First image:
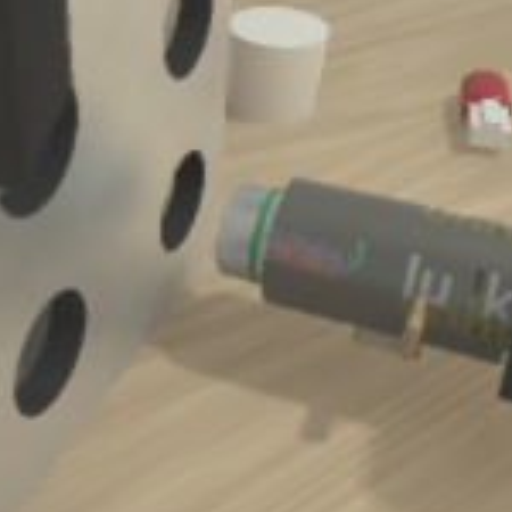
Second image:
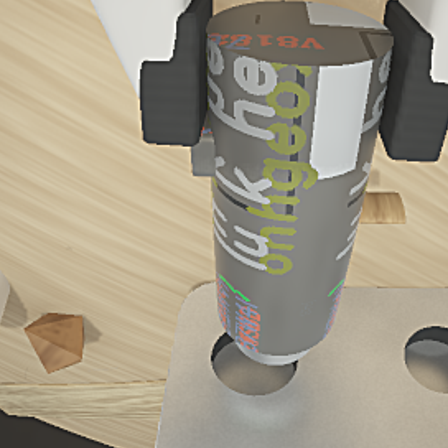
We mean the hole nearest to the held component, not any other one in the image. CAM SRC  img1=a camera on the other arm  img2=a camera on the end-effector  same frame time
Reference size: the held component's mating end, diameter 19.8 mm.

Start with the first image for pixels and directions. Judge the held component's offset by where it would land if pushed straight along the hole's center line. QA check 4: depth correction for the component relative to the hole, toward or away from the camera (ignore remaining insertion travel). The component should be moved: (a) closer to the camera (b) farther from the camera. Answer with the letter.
b

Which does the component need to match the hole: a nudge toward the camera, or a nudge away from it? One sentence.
It needs a nudge away from the camera.

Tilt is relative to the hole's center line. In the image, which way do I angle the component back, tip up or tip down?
Tip up

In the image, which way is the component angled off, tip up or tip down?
Tip down

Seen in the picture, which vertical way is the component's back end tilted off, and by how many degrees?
Up, 2°

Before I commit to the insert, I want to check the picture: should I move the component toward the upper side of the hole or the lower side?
Move it toward the upper side in the picture.
